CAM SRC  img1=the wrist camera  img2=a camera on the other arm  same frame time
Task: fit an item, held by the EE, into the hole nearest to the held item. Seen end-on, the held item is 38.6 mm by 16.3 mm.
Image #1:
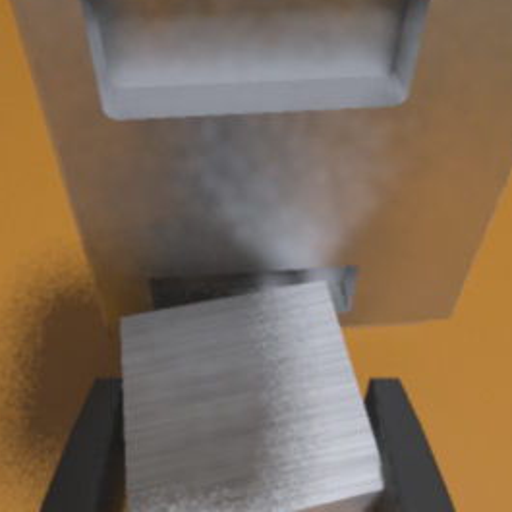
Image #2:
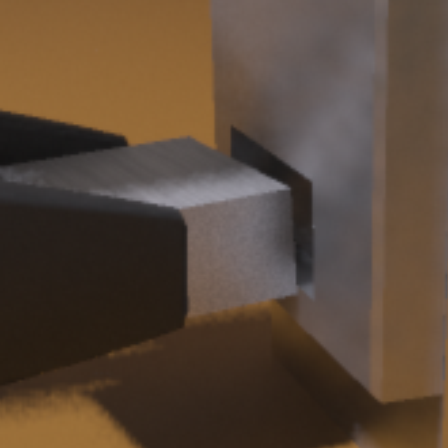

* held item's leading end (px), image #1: (226, 317)
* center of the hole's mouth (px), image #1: (254, 296)
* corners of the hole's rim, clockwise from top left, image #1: (148, 278), (359, 265), (349, 312), (157, 325)
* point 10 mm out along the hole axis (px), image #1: (258, 347)
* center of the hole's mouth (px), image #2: (269, 206)
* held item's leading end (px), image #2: (240, 210)
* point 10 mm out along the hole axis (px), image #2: (207, 212)
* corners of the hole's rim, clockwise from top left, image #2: (230, 124), (312, 181), (313, 300), (233, 227)
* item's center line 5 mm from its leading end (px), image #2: (211, 216)
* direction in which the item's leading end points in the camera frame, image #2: [0.88, -0.23, 0.42]
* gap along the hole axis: 2.9 mm
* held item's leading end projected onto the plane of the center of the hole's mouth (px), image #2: (258, 209)
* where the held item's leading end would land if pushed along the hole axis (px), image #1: (225, 303)

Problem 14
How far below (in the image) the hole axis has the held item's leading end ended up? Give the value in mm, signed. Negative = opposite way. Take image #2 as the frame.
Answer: 0.1

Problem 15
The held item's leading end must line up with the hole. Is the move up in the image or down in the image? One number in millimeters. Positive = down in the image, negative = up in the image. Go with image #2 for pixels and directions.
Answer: -0.1

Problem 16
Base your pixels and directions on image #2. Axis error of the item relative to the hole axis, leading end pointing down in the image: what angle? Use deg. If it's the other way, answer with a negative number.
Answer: -5

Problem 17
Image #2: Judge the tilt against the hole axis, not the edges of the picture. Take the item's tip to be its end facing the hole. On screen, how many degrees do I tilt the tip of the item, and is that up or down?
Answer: 5°, down

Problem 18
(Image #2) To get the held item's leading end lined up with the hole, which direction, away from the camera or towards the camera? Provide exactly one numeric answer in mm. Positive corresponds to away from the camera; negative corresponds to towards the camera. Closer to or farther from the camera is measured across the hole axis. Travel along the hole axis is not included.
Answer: -6.1

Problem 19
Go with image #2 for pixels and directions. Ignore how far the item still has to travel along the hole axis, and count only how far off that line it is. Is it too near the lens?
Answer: No

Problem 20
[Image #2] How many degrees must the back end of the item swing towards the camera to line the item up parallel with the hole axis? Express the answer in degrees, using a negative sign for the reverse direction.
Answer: -6

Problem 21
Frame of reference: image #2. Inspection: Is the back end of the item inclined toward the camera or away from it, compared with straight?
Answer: The back end is inclined 6° toward the camera.

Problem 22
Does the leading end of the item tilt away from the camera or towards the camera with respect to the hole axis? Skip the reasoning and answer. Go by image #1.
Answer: towards
